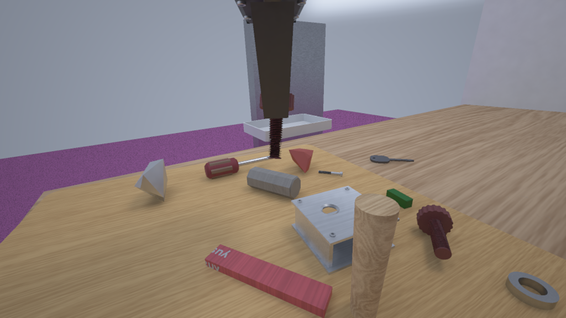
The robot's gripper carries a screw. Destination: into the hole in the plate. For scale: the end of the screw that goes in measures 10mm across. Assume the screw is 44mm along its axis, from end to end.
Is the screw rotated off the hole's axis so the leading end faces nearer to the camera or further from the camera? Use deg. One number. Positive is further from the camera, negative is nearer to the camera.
-19

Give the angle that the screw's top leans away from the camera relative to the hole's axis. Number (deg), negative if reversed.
19

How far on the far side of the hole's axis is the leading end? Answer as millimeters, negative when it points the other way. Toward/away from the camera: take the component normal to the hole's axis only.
-7.0

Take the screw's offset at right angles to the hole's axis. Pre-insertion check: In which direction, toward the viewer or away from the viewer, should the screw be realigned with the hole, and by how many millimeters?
Away from the viewer, 7.0 mm

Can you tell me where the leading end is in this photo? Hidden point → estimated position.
x=274, y=158

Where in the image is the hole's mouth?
x=329, y=209

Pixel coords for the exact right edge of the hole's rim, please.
x=337, y=209

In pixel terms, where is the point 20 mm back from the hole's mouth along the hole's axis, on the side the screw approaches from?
x=330, y=186

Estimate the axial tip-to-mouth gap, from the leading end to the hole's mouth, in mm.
44.8 mm

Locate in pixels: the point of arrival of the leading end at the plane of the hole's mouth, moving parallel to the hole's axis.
x=277, y=213
